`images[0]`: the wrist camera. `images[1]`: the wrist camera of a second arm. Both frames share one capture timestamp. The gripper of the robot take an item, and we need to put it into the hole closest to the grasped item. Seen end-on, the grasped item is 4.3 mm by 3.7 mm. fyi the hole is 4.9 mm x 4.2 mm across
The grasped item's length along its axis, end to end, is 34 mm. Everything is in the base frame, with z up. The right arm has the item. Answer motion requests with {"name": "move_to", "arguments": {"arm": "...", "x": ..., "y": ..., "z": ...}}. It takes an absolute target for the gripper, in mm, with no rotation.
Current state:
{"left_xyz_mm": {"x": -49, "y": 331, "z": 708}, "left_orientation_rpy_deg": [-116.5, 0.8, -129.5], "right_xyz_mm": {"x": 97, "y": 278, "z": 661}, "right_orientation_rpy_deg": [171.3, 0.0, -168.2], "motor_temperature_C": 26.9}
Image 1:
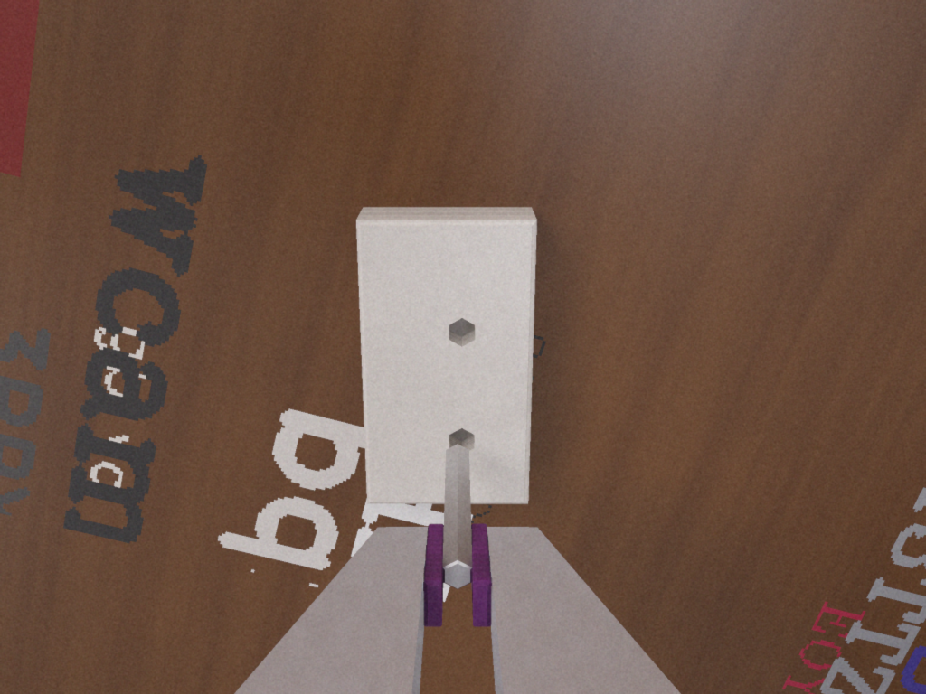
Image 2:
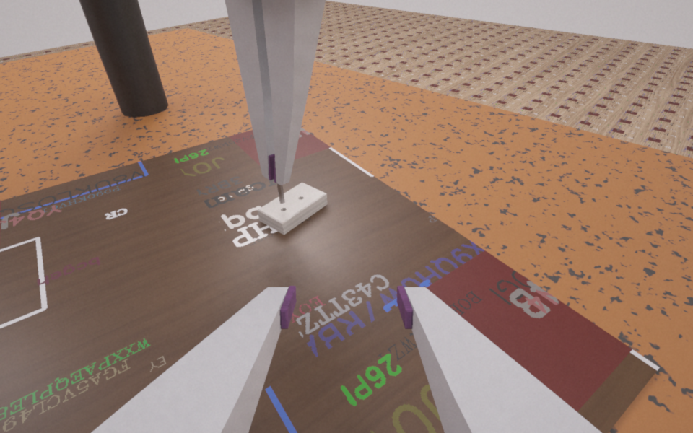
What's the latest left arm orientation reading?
[-116.5, 0.8, -129.5]
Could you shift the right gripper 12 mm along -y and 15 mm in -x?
{"name": "move_to", "arguments": {"arm": "right", "x": 82, "y": 266, "z": 661}}
